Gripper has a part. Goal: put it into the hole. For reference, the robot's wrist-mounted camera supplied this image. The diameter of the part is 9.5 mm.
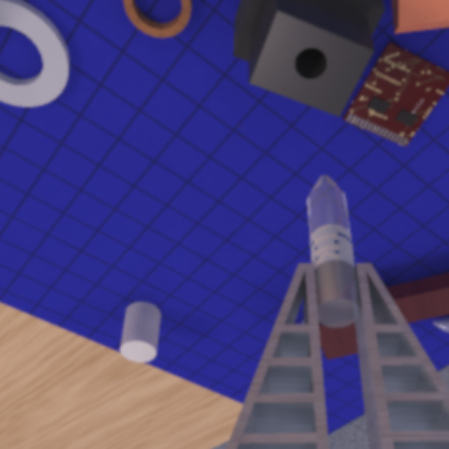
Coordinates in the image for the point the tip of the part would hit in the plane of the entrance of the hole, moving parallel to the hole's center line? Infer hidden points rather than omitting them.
(311, 52)

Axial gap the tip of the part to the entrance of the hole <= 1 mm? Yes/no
No

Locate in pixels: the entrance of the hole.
(310, 63)

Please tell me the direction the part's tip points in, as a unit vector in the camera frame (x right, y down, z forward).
[-0.04, -0.80, 0.59]

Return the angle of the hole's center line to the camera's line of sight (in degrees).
28.7 degrees

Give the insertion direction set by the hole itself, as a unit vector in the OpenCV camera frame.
[-0.04, -0.80, 0.59]

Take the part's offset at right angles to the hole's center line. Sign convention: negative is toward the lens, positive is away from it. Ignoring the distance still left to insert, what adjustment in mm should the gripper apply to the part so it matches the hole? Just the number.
3.6

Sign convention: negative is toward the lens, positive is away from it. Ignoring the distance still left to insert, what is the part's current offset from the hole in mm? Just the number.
-3.6

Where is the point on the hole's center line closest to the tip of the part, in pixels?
(323, 190)

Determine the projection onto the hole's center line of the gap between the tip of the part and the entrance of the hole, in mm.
62.6 mm

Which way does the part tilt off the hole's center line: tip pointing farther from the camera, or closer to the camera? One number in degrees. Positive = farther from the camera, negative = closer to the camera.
0.0

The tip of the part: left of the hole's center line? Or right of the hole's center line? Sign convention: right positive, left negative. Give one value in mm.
+0.6

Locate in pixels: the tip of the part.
(324, 178)

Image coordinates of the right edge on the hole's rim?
(326, 61)
